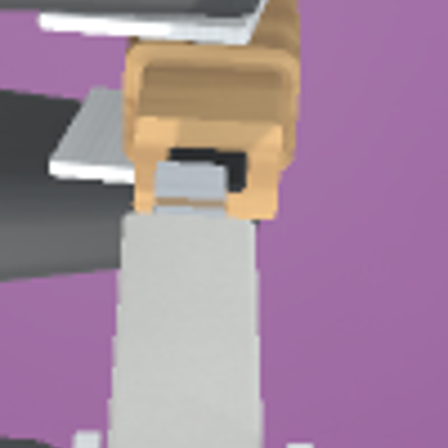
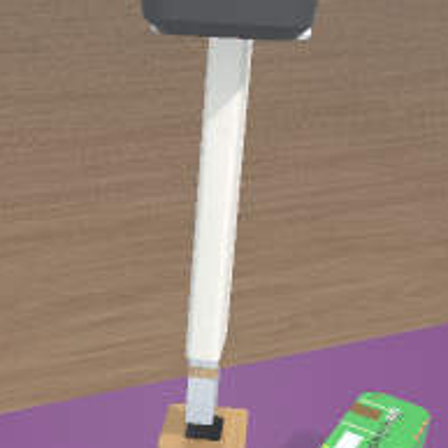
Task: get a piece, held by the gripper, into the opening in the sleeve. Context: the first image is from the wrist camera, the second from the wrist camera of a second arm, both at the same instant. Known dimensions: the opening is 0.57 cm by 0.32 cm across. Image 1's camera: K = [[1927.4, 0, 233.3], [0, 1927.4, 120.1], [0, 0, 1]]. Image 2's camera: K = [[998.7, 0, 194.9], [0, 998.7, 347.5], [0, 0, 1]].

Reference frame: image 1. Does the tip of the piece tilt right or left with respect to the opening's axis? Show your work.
Tip at (189,177)
30 mm back along its center line: (184,434)
If it were straight, that would be at (171,425)
The difference has a component of 13.5 px right
At about 15.94 px/mm, that's 13.5 / 15.94 = 0.8 mm
Its rear end leans asin(0.8 / 30) = 2° that way, so its tip points left
Final answer: Left

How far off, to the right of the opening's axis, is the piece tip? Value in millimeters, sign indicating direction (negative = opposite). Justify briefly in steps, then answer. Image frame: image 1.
Tip at (189,177), opening at (207,169)
Gap along the axis ≈ 2.0 mm
Pushed straight in, it lands at (190,164)
Its miss has a component of 16.8 px left
Scale that way ≈ 12.96 px/mm
Offset = 16.8 / 12.96 = 1.3 mm
Final answer: -1.3

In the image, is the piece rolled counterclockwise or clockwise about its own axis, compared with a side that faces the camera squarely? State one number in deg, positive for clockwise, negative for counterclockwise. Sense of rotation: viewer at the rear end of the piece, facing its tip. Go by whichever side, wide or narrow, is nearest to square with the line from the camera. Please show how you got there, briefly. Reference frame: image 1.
Across its tip, its midline runs from (155,175) to (223,179)
Square to the camera, that would run from (155,177) to (223,178)
So it's rolled about 3° clockwise
Final answer: 3

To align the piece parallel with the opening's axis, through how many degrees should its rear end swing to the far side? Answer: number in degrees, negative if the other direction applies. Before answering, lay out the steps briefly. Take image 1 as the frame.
Tip at (189,177)
30 mm back along its center line: (184,434)
If it were straight, that would be at (171,425)
The difference has a component of 8.5 px to the far side
At about 12.6 px/mm, that's 8.5 / 12.6 = 0.7 mm
Its rear end leans asin(0.7 / 30) = 1° that way, so its tip points to the near side
Final answer: -1
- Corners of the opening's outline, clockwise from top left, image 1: (171,149), (244,153), (242,188), (169,185)
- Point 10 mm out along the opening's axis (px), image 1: (203,240)
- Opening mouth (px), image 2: (204,427)
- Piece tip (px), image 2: (201,414)
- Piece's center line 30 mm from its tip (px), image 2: (225,120)
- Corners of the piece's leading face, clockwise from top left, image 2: (191,403), (216,406), (211,425), (184,422)
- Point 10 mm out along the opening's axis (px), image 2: (209,338)
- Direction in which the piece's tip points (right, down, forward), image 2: [-0.07, 0.94, 0.32]
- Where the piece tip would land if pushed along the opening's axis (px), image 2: (200,432)
